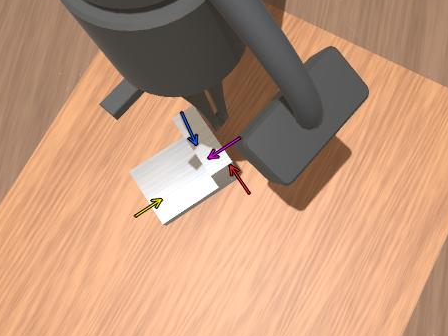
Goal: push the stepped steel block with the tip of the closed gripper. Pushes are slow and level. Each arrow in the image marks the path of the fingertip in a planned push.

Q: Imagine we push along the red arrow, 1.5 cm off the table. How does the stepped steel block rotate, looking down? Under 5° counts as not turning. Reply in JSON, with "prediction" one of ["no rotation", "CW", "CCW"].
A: {"prediction": "CCW"}

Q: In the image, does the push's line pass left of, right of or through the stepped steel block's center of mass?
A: Right of it

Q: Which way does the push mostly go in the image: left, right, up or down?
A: up
